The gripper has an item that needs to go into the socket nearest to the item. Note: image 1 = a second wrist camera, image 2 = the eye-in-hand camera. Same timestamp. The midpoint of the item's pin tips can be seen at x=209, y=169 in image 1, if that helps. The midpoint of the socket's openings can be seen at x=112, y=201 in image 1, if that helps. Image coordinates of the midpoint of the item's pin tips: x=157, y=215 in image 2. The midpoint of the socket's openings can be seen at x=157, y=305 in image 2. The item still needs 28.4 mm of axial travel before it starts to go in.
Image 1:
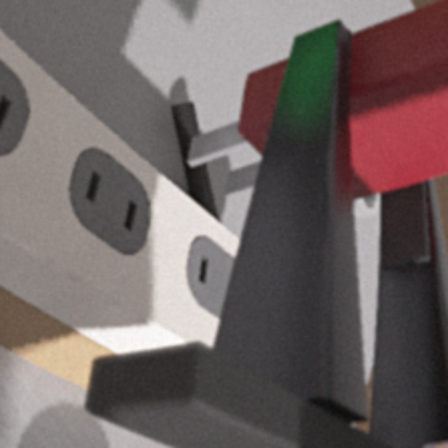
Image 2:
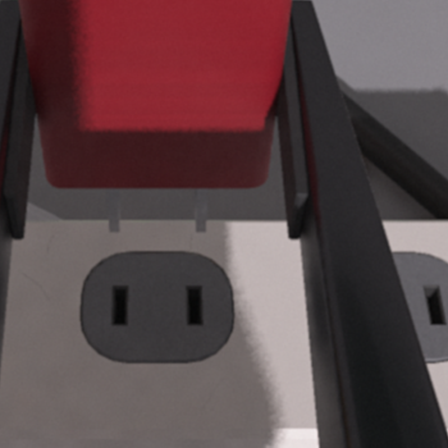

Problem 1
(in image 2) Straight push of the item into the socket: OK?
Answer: Yes. It's lined up and straight, so guide it straight in.
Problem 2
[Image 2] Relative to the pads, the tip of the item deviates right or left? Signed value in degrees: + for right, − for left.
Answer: 0
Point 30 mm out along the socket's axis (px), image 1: x=215, y=167
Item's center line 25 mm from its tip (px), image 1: x=314, y=134
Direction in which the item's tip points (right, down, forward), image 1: [-0.89, 0.29, 0.35]
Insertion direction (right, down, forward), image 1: [-0.89, 0.29, 0.35]
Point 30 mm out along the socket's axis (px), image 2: x=156, y=209
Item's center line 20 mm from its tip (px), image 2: x=156, y=135
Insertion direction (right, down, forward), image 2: [0.00, 0.64, 0.77]
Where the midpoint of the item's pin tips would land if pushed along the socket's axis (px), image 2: x=157, y=305
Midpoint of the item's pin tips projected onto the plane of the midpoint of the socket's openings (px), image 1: x=112, y=201
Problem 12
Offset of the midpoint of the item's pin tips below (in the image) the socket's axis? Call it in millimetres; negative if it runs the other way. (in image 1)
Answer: 0.1
